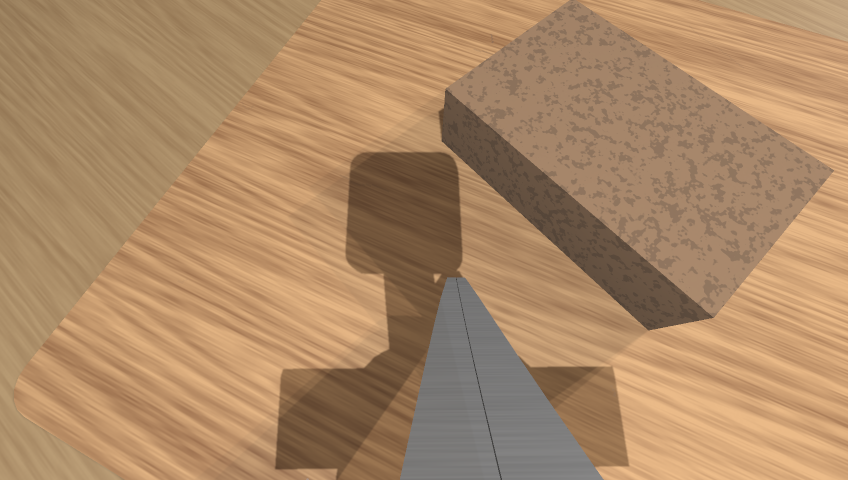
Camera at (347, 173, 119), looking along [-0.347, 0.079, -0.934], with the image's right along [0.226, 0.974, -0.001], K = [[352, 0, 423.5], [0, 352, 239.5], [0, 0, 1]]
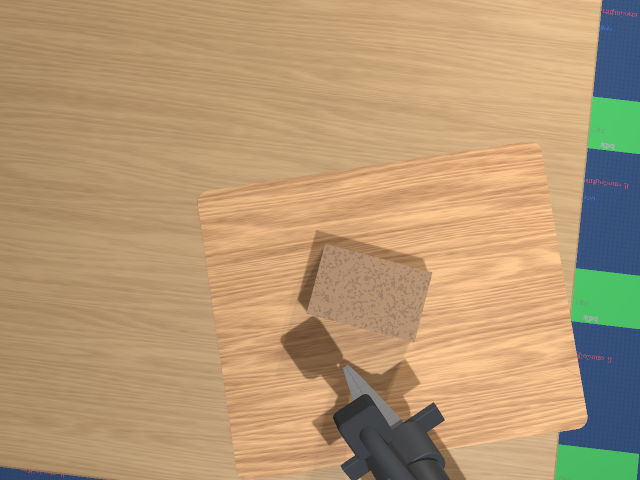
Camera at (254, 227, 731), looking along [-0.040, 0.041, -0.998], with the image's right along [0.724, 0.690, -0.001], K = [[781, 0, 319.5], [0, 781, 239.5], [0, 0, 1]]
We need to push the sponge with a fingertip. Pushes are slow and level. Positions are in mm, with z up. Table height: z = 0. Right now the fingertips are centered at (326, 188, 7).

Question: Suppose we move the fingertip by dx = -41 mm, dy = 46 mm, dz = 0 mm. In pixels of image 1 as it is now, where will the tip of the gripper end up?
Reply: (546, 159)

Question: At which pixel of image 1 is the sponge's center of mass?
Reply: (608, 153)

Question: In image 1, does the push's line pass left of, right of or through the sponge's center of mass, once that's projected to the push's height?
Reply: Left of it

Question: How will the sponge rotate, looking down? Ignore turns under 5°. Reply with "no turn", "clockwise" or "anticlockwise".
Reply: clockwise

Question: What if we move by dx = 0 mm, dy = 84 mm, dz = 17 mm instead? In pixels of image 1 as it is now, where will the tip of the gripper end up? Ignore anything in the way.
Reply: (736, 217)

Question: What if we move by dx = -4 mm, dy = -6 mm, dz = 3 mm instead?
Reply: (434, 283)
